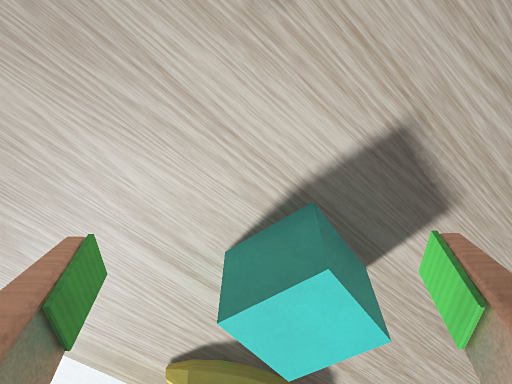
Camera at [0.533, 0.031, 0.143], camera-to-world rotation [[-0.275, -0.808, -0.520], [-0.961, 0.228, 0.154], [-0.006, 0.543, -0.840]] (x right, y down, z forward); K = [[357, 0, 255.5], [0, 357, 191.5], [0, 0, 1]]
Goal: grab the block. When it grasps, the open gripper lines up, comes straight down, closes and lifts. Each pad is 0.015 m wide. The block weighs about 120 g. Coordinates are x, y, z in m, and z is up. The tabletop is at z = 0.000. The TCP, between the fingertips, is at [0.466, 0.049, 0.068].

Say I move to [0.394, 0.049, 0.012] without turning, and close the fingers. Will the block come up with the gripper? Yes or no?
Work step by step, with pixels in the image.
Open fingertips: [210, 279] and [386, 278]
Their height above the table: 0.012 m
Way in: clear.
The fingers overlap it by 0.034 m from their tips.
Width at the pads: 0.075 m
Once gripped, the pads press on it about 10° from head-on.
Weight: about 120 g
Center of mass: [300, 292], 0.004 m horizontally from the middle of where it's gripped
The pads can hold that.
Answer: Yes
